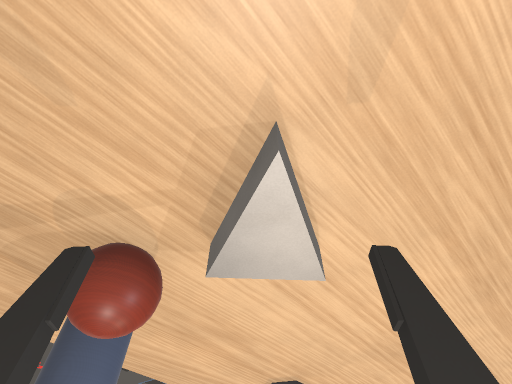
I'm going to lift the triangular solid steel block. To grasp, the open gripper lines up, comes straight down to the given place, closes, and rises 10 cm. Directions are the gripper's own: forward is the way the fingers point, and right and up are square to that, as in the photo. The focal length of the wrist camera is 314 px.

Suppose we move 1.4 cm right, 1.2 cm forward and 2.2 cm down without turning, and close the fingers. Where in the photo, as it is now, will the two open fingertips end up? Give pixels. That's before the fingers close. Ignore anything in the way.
(158, 262) and (383, 261)

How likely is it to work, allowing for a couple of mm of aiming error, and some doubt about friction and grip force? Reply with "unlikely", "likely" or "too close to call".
unlikely

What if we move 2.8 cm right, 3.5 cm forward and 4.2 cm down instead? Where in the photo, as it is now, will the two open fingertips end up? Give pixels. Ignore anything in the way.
(207, 250) and (390, 249)

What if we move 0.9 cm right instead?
(119, 250) and (397, 249)

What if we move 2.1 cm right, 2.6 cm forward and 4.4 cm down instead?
(191, 267) and (379, 267)

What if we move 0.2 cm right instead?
(99, 250) and (376, 250)

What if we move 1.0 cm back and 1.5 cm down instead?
(95, 304) and (367, 304)

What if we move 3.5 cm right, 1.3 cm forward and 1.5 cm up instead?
(199, 189) and (480, 187)
